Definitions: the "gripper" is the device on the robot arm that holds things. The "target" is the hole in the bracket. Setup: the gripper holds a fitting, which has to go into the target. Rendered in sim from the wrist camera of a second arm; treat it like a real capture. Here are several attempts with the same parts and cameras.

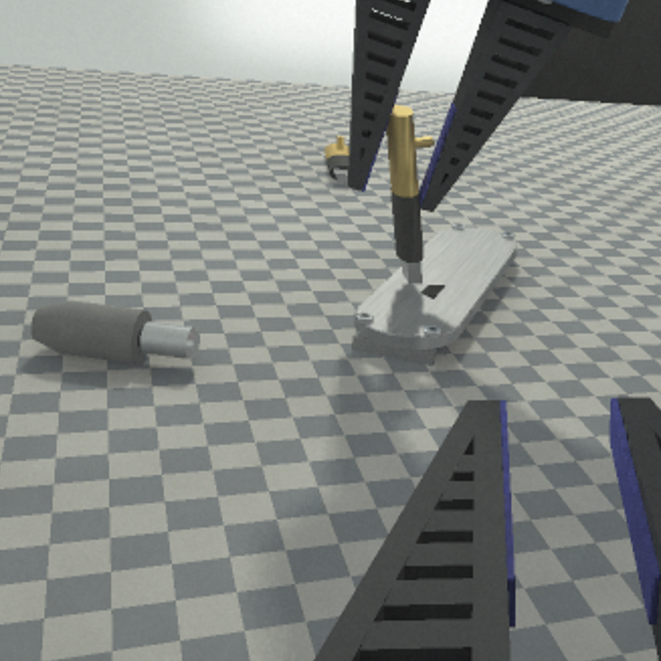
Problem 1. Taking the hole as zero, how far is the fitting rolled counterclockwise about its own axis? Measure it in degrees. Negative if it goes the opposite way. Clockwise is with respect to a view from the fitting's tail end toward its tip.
32.7

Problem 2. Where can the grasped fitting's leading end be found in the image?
(411, 277)

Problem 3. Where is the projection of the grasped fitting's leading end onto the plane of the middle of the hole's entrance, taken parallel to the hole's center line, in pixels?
(410, 285)

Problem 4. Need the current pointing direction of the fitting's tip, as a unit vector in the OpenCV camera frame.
[0.03, 0.91, 0.42]

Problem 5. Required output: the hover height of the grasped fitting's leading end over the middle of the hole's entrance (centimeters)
0.27

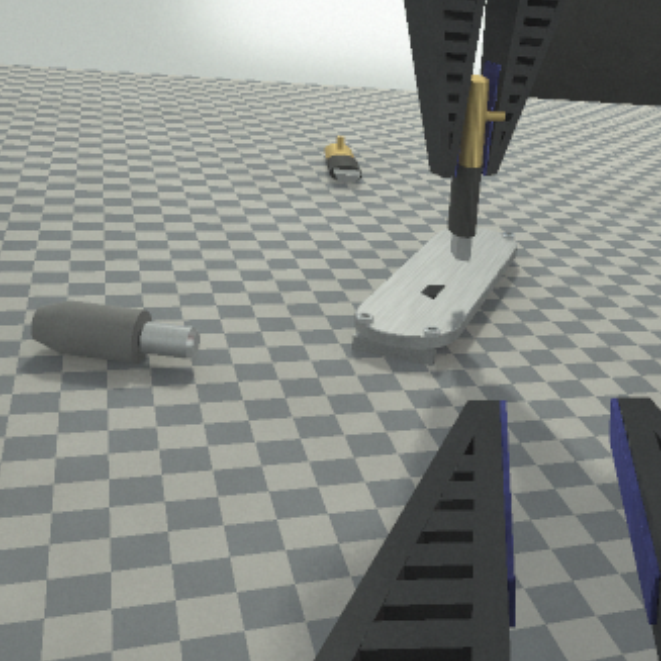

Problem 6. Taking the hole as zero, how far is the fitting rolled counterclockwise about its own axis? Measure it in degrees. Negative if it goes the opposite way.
27.8

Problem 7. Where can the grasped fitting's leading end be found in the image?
(459, 255)

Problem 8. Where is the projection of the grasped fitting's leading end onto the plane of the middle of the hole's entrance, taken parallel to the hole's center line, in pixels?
(454, 300)

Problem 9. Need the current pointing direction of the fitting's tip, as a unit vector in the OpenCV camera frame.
[-0.10, 0.93, 0.35]

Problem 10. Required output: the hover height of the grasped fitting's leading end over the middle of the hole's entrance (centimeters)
1.46

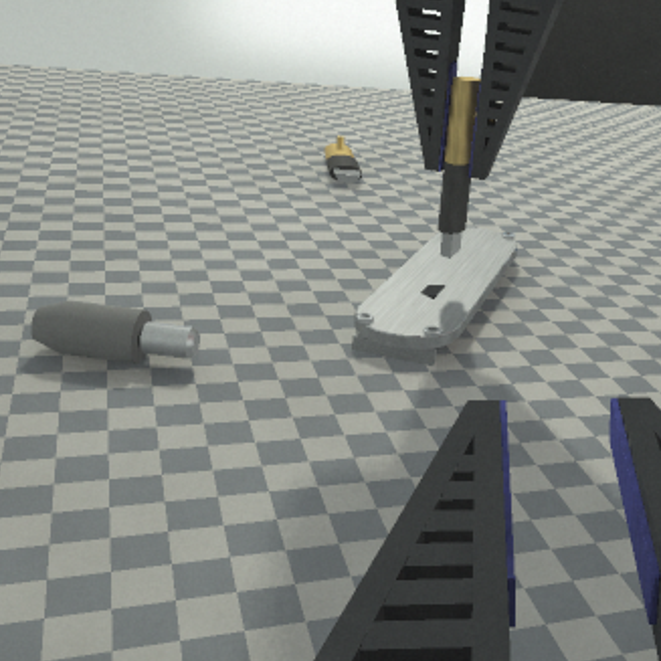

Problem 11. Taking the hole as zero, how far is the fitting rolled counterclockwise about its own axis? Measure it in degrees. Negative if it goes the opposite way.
0.0

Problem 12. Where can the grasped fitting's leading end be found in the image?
(449, 253)

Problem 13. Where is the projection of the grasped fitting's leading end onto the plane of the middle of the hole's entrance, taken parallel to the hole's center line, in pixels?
(445, 292)

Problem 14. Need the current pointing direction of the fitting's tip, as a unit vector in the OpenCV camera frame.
[-0.12, 0.95, 0.30]

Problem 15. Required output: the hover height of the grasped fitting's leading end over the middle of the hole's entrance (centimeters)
1.29

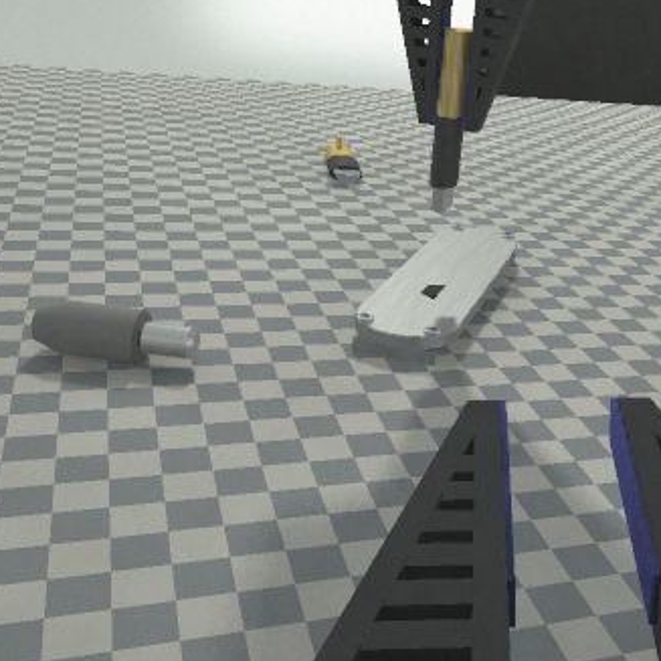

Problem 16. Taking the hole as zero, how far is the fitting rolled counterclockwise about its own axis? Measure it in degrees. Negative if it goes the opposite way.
0.0

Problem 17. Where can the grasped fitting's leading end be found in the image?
(440, 208)

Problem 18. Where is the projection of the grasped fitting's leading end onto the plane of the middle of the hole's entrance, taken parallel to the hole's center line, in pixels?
(432, 290)

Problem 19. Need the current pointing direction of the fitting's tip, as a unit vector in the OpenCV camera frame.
[-0.12, 0.93, 0.34]

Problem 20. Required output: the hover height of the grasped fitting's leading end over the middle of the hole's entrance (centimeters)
2.66

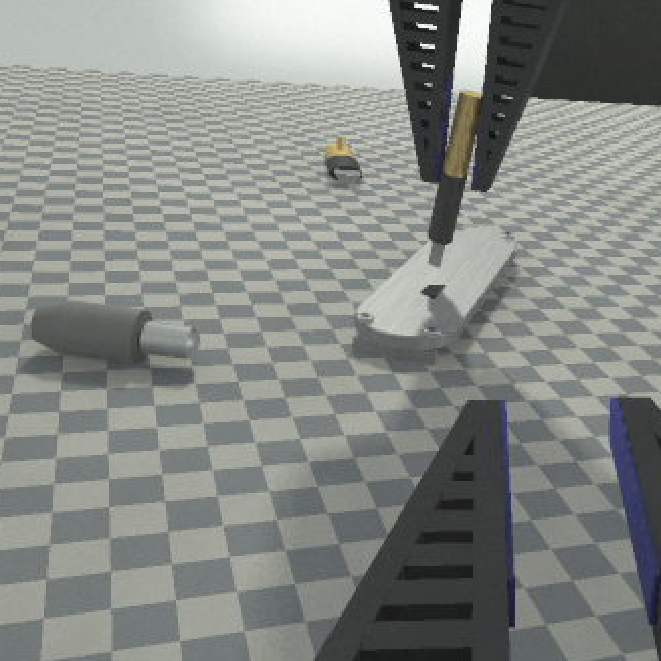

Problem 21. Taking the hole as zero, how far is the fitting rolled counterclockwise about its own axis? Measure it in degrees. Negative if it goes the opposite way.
13.4

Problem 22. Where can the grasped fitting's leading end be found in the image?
(434, 261)

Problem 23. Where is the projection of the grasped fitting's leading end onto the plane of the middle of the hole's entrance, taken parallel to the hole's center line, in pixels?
(431, 287)

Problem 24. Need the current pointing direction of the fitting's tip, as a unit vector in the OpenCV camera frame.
[-0.24, 0.93, 0.29]

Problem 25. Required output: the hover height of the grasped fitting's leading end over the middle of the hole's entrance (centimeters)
0.87

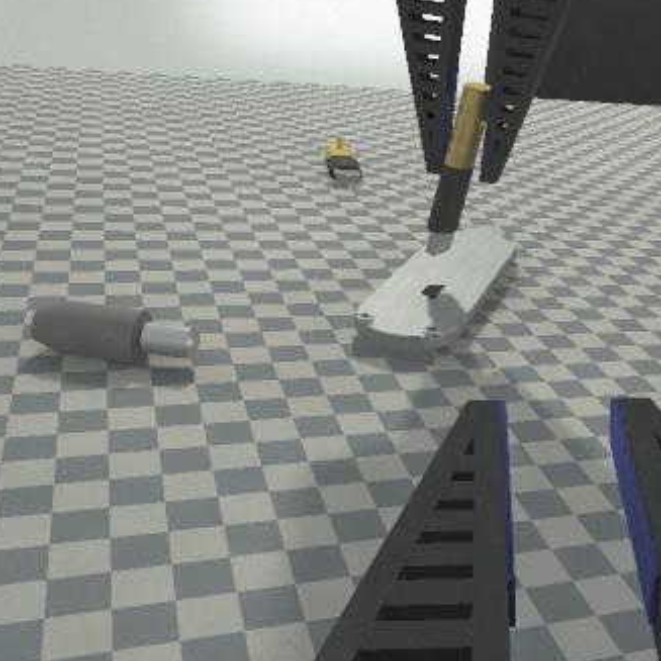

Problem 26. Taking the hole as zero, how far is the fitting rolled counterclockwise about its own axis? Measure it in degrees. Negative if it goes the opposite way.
-11.8

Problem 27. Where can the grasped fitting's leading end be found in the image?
(436, 251)

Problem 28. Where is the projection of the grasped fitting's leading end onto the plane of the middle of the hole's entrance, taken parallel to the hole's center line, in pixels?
(432, 285)

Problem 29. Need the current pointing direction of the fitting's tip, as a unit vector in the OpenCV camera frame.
[-0.27, 0.90, 0.34]

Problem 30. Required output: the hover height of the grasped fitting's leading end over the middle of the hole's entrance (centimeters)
1.14

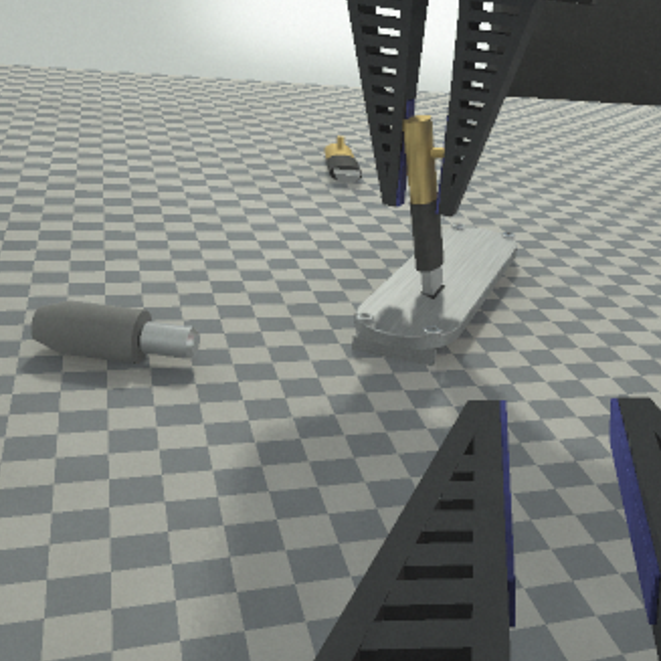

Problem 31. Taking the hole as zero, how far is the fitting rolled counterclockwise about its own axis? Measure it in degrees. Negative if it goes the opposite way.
0.0

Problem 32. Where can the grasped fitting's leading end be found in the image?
(432, 289)

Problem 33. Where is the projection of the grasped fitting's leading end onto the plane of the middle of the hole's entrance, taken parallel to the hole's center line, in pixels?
(432, 290)

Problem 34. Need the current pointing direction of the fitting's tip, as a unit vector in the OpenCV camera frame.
[0.06, 0.94, 0.33]

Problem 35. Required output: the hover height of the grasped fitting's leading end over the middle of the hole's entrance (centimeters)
0.06

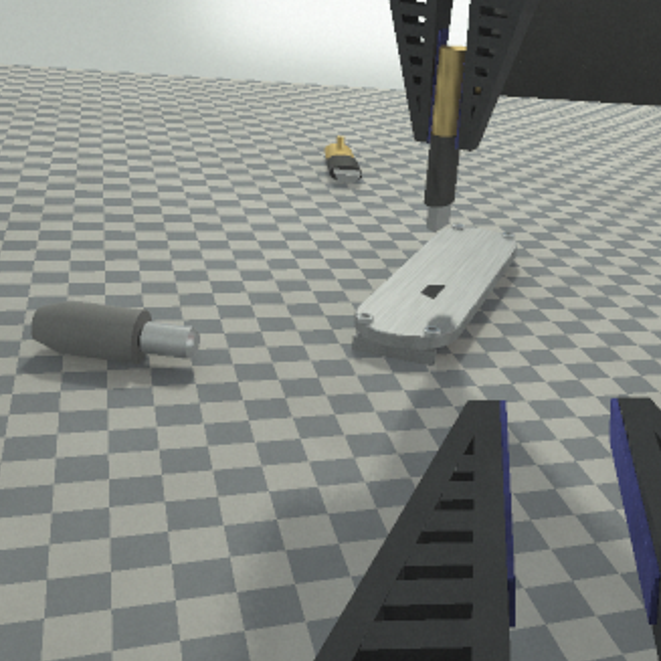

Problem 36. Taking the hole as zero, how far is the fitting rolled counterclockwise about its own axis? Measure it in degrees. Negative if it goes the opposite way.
-5.5

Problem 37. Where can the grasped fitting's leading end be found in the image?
(436, 227)

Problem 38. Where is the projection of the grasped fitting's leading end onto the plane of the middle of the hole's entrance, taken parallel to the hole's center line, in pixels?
(429, 294)

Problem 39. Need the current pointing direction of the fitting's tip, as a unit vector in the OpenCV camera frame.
[-0.12, 0.93, 0.34]

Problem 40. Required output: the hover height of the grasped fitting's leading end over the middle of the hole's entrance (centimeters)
2.18
